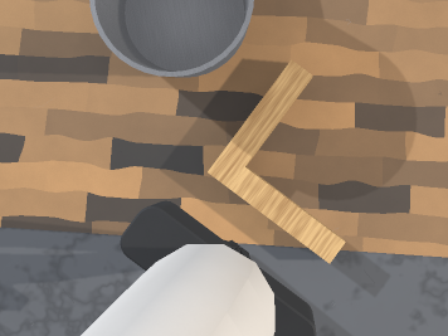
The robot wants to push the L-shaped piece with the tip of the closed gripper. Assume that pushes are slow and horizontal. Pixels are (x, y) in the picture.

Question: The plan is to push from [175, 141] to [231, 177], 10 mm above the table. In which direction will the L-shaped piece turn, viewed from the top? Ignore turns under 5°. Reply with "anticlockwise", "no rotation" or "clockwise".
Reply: anticlockwise

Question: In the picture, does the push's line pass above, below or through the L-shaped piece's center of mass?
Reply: Below it

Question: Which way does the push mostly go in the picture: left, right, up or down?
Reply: right
